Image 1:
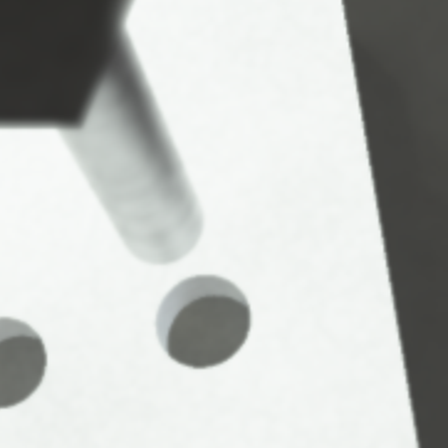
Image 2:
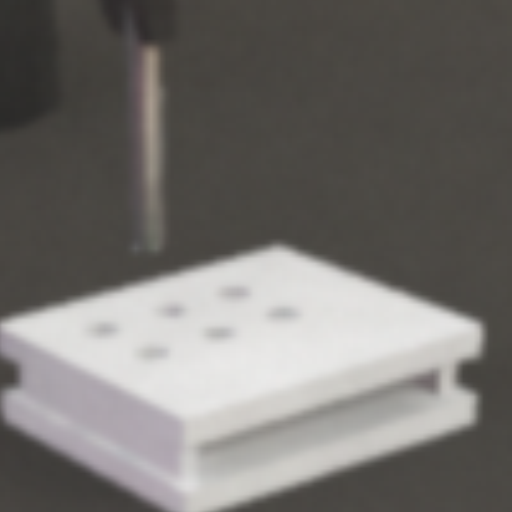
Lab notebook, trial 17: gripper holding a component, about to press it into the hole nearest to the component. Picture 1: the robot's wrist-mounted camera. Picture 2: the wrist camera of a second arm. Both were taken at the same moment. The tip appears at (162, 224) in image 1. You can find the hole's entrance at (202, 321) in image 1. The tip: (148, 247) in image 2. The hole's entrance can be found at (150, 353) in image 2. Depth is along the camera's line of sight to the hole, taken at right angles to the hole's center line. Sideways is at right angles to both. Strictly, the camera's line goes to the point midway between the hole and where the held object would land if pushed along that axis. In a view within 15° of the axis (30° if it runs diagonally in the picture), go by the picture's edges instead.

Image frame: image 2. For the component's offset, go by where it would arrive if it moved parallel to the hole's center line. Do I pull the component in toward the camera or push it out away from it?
Push it out away from the camera, 0.7 mm.
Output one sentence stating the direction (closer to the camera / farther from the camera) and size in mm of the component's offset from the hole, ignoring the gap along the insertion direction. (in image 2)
The component is 0.7 mm closer to the camera.
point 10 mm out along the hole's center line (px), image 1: (178, 273)
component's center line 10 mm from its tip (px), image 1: (128, 156)
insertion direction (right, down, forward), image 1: [0.24, 0.11, 0.96]
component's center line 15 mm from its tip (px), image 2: (145, 143)
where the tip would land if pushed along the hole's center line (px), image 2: (151, 354)
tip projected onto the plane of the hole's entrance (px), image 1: (206, 311)
